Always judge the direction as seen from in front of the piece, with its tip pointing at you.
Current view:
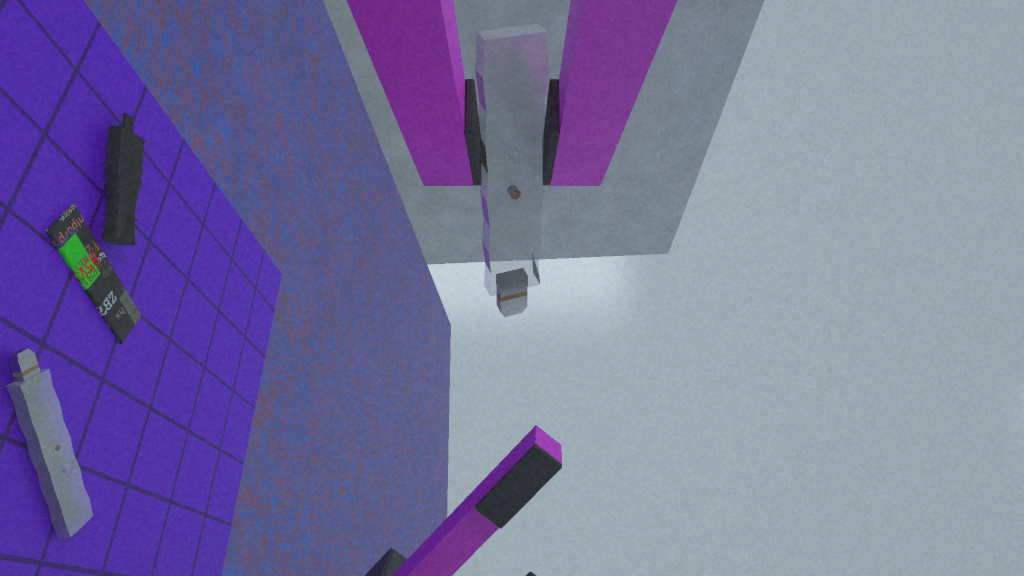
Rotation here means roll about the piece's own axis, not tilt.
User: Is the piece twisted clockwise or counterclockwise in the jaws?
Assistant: clockwise
